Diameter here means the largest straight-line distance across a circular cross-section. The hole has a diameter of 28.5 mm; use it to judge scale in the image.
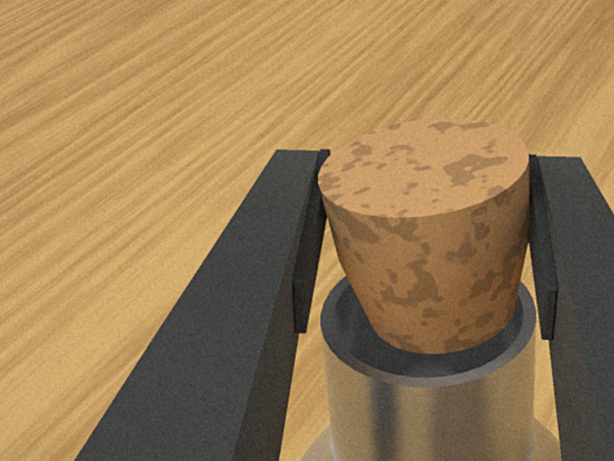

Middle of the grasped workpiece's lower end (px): (442, 308)
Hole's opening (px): (428, 312)
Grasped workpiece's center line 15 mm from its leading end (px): (430, 221)
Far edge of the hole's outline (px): (427, 256)
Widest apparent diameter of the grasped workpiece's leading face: 144 px
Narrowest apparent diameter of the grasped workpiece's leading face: 83 px
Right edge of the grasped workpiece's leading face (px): (514, 301)
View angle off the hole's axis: 51°
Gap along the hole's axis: 1.3 mm
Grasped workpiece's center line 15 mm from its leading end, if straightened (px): (440, 224)
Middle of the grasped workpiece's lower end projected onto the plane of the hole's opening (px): (442, 315)

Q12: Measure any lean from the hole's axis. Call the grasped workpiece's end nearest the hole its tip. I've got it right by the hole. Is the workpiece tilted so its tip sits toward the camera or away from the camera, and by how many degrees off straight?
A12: Tip toward the camera, 4°

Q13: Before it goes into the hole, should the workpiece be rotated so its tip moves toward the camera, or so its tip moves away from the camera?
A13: It should be rotated so its tip moves away from the camera.

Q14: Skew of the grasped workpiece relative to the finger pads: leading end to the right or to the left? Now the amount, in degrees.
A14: Right, 8°

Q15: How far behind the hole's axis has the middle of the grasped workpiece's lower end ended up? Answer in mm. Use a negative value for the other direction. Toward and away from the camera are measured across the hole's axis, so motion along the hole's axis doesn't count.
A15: -1.0

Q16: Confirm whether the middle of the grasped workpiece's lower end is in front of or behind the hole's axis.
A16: In front

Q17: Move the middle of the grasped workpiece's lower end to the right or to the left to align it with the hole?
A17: Left

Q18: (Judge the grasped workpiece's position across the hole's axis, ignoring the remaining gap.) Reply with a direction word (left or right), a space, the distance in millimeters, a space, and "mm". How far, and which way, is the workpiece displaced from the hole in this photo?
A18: right 2.2 mm

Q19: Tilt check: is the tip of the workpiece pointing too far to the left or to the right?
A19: right

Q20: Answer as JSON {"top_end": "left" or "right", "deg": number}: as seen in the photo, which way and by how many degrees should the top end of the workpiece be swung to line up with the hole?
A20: {"top_end": "right", "deg": 5}
